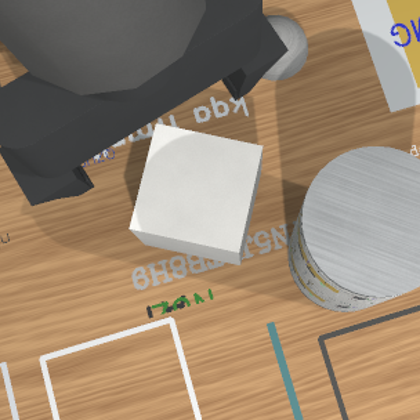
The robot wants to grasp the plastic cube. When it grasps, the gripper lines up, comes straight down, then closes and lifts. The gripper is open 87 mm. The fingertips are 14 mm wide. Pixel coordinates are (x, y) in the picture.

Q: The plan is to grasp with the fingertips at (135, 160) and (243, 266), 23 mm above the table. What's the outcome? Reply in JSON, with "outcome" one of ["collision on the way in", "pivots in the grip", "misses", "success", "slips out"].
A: {"outcome": "success"}
